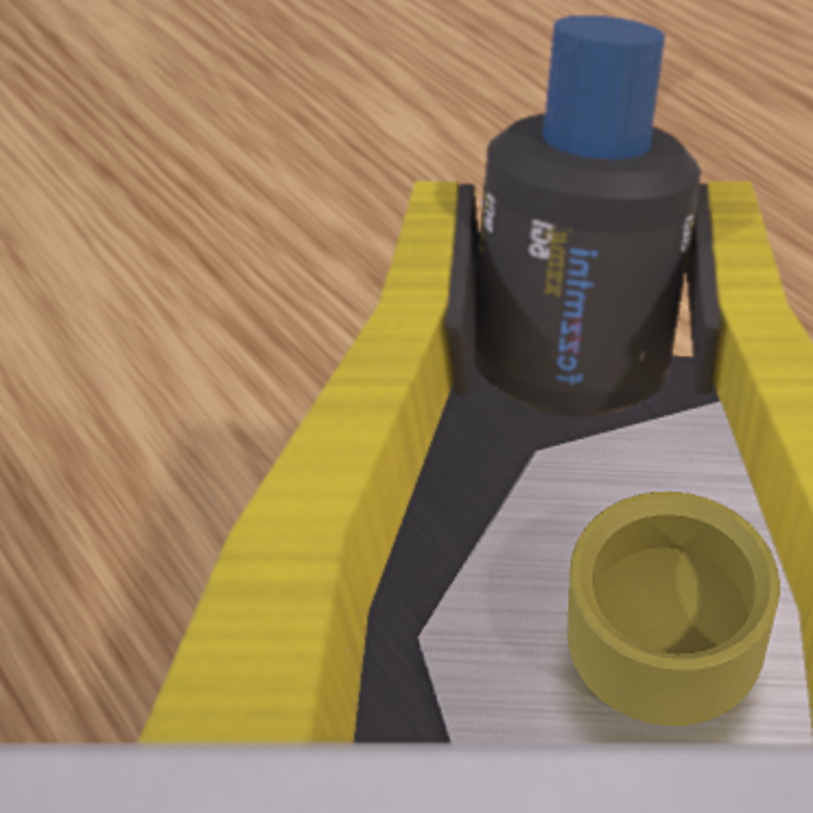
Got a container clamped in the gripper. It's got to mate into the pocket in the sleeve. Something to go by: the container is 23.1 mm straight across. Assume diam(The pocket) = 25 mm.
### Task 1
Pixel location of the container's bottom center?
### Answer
(568, 372)
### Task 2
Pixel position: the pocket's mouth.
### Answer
(674, 573)
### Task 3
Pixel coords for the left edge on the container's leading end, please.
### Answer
(488, 361)
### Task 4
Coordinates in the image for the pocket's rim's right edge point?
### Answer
(757, 581)
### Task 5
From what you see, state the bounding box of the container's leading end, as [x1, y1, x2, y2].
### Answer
[487, 333, 649, 416]
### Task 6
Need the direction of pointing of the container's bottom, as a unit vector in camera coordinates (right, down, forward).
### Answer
[-0.11, 0.90, 0.42]
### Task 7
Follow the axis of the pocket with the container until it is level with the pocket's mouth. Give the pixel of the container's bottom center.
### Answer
(559, 625)
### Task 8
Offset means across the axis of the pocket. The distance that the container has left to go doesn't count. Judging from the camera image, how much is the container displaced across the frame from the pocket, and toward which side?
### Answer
16.3 mm toward the left
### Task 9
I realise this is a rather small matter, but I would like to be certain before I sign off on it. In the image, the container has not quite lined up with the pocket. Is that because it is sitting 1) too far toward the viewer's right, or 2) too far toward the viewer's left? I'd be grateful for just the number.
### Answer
2
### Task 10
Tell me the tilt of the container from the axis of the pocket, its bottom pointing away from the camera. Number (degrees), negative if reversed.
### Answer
-16
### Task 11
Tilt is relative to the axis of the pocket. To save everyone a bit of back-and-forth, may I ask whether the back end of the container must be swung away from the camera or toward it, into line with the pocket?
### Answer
Toward
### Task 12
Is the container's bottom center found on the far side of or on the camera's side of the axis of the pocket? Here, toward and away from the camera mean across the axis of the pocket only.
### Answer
camera's side
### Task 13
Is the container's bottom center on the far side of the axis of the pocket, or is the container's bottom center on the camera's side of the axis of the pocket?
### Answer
camera's side
